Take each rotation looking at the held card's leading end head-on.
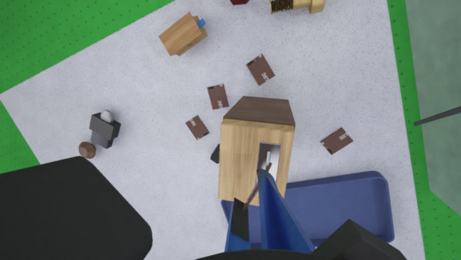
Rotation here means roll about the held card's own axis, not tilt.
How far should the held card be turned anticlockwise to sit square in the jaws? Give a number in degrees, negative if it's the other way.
7

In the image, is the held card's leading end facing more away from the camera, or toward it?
away
